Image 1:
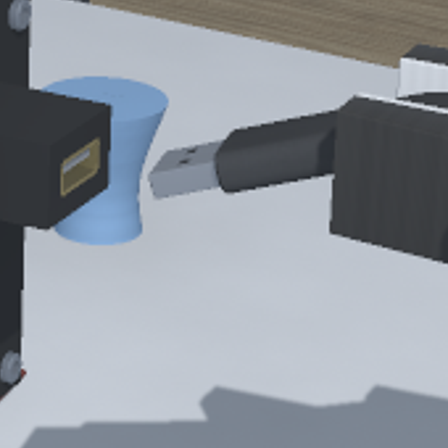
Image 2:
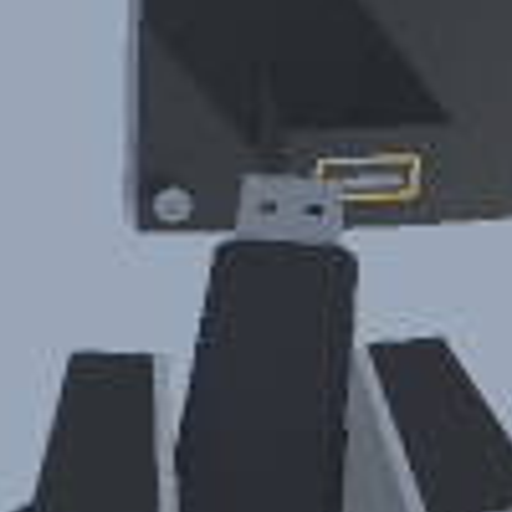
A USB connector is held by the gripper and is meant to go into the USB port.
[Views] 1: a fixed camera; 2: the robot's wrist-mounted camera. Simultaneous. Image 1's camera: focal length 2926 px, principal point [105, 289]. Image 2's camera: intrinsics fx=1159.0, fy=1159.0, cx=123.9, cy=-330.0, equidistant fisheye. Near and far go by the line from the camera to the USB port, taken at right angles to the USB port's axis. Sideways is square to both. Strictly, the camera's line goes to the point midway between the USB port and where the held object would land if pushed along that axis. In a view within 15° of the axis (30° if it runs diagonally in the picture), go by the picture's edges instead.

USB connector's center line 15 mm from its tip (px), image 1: [245, 158]
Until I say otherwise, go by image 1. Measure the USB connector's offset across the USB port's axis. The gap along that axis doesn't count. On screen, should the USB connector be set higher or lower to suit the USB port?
lower
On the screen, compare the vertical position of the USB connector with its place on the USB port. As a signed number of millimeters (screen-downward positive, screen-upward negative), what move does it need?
+1.4 mm
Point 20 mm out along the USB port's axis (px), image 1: [191, 191]
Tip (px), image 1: [159, 175]
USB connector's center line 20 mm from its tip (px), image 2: [279, 313]
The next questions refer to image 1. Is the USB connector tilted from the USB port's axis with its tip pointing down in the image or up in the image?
Down
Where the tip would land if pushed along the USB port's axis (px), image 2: [283, 159]
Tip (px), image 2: [293, 189]
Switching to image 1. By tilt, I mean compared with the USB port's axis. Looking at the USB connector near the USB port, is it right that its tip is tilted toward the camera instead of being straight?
Yes
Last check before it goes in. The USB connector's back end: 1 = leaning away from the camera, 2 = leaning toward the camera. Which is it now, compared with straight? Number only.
1
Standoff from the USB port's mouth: 9.3 mm
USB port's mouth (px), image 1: [80, 167]
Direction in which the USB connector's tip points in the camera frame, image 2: [0.19, -0.32, 0.93]
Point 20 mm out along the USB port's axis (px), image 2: [400, 249]
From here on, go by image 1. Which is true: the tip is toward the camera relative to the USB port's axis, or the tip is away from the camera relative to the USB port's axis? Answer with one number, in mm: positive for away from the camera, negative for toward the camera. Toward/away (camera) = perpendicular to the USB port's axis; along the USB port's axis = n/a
11.5
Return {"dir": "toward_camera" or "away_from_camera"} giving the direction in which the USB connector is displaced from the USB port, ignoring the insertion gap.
{"dir": "away_from_camera"}
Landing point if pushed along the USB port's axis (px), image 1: [109, 164]
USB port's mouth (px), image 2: [367, 178]
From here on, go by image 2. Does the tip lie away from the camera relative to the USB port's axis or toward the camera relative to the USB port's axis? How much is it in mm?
Toward, 7.3 mm
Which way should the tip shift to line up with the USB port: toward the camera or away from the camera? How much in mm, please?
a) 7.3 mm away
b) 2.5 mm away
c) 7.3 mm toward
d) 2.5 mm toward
a
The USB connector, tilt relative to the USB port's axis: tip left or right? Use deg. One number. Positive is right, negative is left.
17.2
